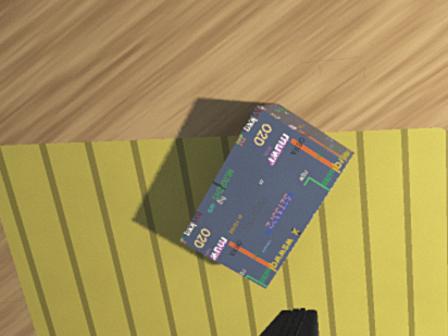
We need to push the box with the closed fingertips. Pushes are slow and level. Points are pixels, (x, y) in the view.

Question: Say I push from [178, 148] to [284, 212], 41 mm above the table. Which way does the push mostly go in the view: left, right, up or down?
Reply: right

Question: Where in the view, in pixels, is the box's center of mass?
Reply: [272, 194]

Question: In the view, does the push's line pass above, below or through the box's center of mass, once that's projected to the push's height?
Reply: Through it

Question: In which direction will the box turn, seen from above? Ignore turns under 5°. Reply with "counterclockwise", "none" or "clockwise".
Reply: none
